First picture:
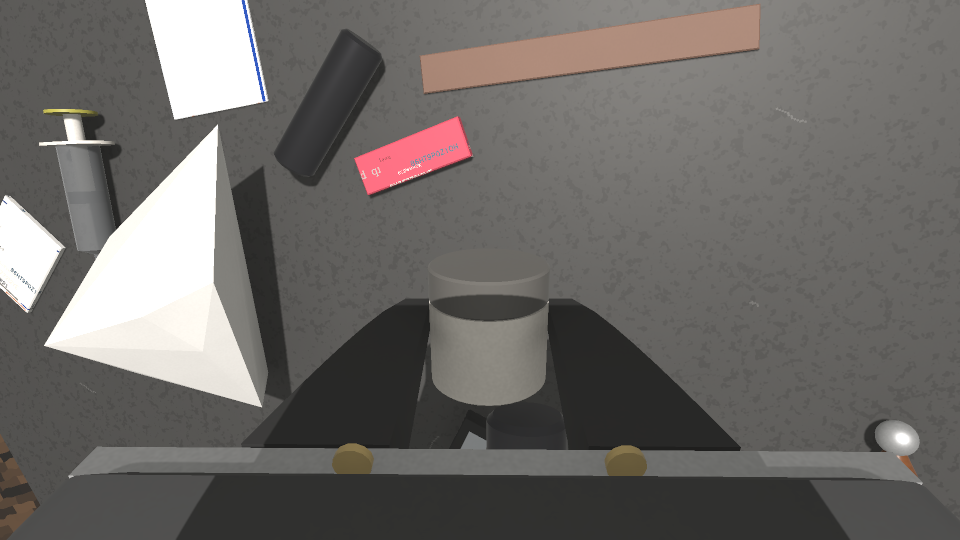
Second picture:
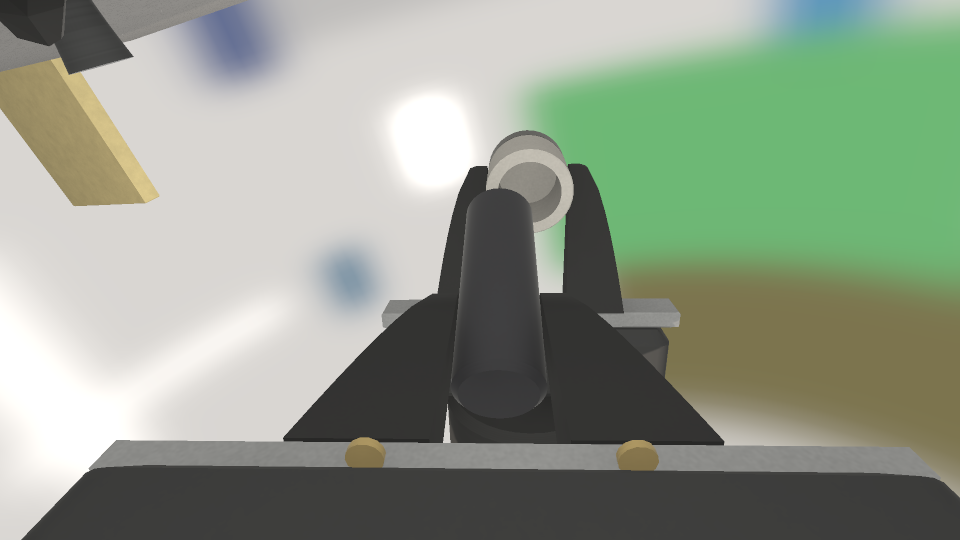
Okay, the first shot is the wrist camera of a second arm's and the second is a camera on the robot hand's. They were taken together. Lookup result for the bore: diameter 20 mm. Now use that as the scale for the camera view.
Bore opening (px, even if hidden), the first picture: (488,374)
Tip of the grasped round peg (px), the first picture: (527,413)
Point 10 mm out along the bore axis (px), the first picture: (488,410)
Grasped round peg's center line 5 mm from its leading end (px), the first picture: (526,434)
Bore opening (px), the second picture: (529,193)
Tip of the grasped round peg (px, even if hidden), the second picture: (499,213)
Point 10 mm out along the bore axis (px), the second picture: (530,204)
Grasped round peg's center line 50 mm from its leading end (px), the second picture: (499,341)
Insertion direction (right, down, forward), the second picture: [0.05, -0.46, 0.88]
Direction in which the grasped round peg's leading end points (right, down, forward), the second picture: [0.03, -0.66, 0.75]
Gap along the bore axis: 8.8 mm
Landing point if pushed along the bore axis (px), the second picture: (499,203)
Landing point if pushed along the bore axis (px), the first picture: (528,381)
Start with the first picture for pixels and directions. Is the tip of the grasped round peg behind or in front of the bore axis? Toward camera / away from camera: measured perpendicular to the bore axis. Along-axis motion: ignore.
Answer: In front
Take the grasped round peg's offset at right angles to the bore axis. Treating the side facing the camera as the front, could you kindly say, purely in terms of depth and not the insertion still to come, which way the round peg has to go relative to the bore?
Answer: Toward the back
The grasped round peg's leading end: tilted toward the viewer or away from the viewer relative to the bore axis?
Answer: Away
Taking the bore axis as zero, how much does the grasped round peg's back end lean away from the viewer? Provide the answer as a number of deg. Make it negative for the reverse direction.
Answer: -13
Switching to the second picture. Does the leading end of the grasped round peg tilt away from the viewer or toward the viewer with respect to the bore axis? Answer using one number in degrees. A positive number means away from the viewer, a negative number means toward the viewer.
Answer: -13
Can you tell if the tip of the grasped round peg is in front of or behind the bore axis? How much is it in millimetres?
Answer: Behind, 3.0 mm
